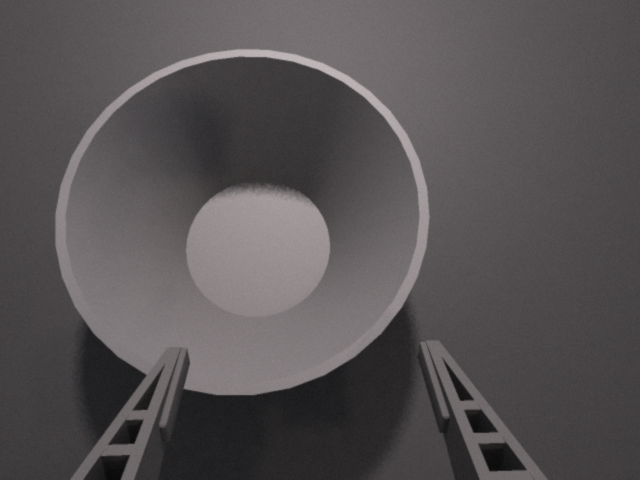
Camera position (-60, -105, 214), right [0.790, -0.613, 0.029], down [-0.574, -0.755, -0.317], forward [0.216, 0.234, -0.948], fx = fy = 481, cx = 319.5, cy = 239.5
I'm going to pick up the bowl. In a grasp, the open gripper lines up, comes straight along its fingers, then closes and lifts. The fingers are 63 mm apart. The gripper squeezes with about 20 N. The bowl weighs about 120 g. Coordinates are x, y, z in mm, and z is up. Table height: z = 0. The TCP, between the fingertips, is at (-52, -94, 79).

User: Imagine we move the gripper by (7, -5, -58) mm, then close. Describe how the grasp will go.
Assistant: The fingers miss it, and close on air.

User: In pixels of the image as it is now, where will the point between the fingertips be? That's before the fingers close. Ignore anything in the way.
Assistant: (326, 366)

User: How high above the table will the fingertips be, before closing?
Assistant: 21 mm

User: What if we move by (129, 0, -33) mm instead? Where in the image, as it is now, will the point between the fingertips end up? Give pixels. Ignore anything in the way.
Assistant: (562, 157)

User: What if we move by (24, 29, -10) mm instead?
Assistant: (309, 235)
